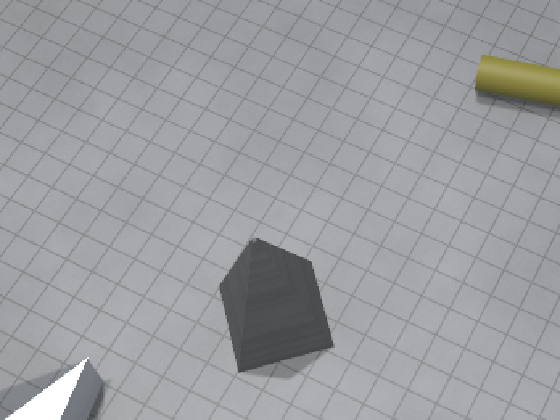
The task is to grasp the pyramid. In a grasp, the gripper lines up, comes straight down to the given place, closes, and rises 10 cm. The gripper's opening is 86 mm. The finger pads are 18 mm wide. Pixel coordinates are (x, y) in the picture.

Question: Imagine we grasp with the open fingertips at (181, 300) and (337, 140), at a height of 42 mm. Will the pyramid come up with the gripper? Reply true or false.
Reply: false
